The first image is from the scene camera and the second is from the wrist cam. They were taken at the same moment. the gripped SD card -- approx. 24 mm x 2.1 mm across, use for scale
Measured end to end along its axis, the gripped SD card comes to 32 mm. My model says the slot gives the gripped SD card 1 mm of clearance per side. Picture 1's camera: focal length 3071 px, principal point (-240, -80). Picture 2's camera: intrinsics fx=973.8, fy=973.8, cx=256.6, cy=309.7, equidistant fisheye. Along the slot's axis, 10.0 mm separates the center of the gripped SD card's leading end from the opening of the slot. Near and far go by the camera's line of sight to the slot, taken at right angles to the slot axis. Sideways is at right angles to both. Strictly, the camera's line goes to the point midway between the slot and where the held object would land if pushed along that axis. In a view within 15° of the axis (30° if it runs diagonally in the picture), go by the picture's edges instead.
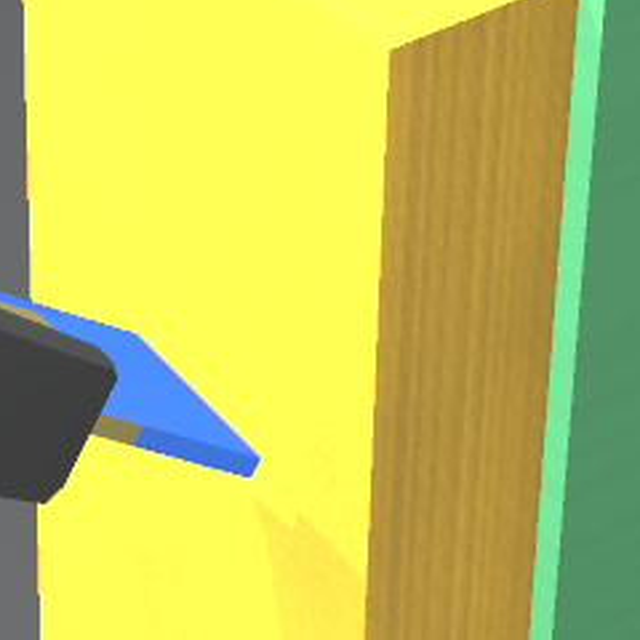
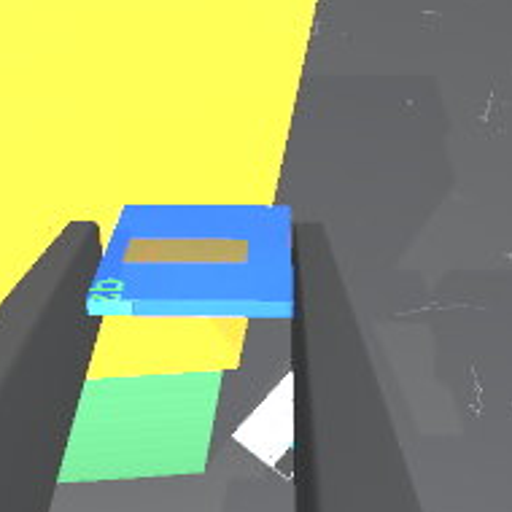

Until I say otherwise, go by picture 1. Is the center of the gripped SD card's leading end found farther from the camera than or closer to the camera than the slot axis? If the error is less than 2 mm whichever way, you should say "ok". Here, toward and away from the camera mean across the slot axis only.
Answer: Closer
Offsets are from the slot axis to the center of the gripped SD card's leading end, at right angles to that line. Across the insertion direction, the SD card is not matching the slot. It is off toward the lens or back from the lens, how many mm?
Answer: Toward the lens, 18.9 mm.
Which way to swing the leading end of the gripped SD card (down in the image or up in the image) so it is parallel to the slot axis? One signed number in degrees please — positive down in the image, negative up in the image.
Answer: -31
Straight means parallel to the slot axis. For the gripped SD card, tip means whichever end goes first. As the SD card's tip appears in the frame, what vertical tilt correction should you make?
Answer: Tip tilted up
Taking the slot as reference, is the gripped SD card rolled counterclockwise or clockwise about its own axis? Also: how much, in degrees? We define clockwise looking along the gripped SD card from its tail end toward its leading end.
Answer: Counterclockwise, 4°
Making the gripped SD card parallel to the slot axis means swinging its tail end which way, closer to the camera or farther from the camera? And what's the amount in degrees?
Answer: Farther, 16°
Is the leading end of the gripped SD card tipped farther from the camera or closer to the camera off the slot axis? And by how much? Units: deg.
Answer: Farther, 16°
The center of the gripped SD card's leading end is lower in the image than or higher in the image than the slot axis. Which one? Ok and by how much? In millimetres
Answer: Higher, 3.7 mm
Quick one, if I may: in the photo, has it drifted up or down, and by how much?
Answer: Up, 3.7 mm
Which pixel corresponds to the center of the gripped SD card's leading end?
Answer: (193, 404)
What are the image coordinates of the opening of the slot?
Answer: (210, 440)
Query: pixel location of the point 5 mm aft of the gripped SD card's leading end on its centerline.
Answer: (149, 391)
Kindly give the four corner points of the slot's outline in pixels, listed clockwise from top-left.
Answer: (131, 354), (294, 497), (293, 531), (131, 387)
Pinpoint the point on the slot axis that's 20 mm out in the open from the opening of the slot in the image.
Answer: (38, 517)
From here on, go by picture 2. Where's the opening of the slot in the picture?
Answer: (128, 223)
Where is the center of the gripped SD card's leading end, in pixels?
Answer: (206, 211)
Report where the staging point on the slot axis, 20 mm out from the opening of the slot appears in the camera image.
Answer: (137, 330)
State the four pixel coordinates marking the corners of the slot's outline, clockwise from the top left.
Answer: (47, 220), (207, 212), (206, 227), (49, 235)
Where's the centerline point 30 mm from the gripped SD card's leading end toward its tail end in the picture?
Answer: (190, 301)
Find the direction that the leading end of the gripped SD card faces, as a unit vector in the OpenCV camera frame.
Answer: [0.02, -0.45, 0.90]
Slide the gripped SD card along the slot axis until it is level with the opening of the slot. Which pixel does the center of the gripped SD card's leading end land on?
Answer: (199, 158)
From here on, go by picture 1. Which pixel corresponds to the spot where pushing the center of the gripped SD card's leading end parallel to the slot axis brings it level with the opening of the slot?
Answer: (281, 365)
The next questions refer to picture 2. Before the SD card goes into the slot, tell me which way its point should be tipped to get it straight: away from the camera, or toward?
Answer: Toward
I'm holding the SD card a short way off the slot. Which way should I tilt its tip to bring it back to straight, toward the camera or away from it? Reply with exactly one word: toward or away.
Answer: toward
